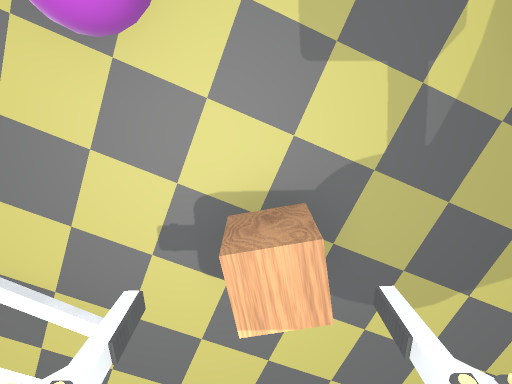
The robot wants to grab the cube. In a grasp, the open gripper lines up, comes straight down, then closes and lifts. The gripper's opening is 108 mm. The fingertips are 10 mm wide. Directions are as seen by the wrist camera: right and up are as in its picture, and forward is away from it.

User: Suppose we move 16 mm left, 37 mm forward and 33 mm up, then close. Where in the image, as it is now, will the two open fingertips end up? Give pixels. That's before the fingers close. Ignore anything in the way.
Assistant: (142, 221) and (322, 217)

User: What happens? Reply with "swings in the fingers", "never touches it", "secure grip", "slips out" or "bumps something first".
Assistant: slips out
